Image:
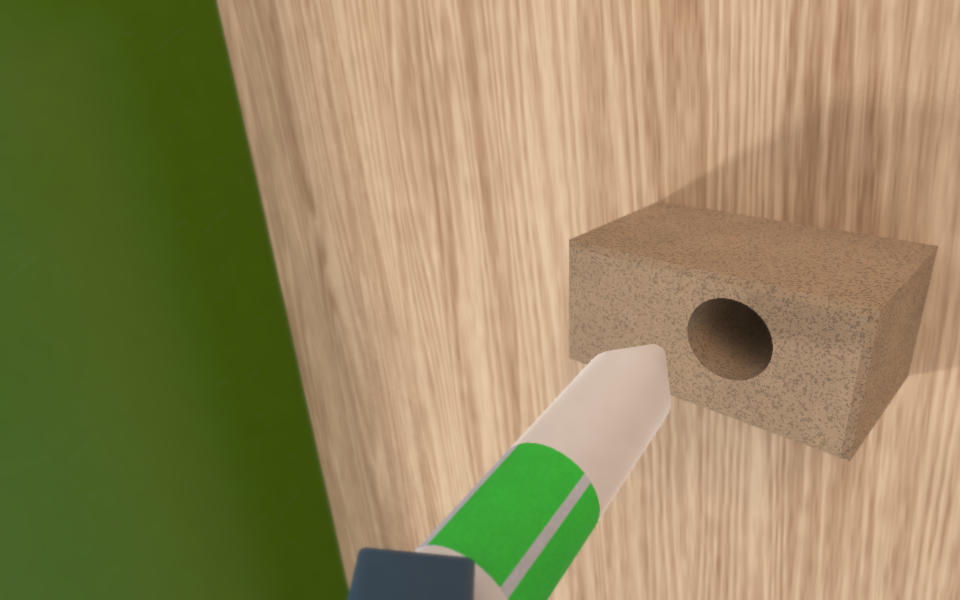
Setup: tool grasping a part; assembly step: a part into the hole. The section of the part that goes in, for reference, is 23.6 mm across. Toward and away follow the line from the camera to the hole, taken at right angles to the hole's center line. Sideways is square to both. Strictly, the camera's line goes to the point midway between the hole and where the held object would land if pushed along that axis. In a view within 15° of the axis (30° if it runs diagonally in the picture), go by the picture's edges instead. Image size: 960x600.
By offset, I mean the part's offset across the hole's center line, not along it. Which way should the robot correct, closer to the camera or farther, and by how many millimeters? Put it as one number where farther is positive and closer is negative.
-13.0 mm
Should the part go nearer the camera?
Yes
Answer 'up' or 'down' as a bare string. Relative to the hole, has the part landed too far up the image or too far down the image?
up
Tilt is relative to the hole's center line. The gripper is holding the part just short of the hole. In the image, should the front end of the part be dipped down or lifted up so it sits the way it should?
down
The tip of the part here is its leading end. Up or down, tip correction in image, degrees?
Down 9.3°
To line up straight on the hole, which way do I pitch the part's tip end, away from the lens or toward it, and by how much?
Toward the lens, 4.5°
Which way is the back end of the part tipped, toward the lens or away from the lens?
Toward the lens
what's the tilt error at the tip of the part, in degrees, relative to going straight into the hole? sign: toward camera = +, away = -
-4.5°
